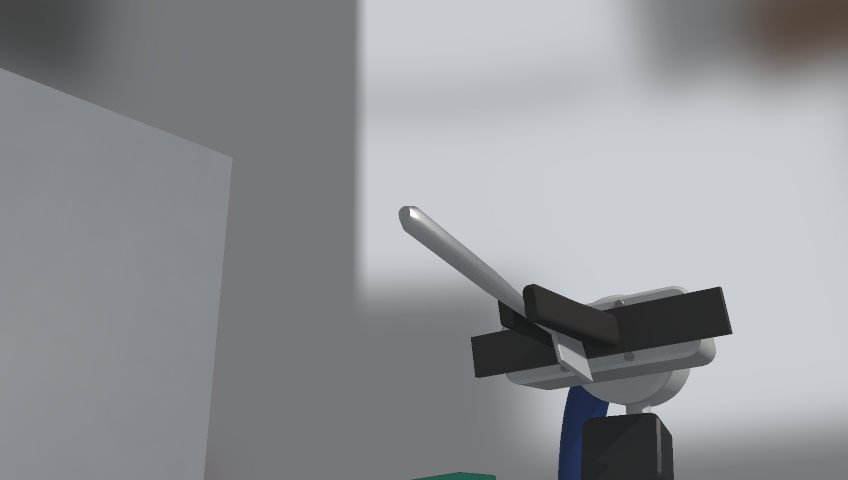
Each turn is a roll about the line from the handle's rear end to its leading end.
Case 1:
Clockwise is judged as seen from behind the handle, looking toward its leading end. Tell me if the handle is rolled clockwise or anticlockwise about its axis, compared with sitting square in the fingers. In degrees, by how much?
Clockwise, 9 degrees
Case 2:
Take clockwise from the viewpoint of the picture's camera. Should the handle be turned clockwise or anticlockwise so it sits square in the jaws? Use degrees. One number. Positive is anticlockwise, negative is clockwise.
-9
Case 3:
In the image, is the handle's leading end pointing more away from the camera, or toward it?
Toward
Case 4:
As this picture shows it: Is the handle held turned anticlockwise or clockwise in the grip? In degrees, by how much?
Anticlockwise, 9 degrees
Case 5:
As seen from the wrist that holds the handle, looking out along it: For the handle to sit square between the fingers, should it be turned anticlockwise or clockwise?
Anticlockwise
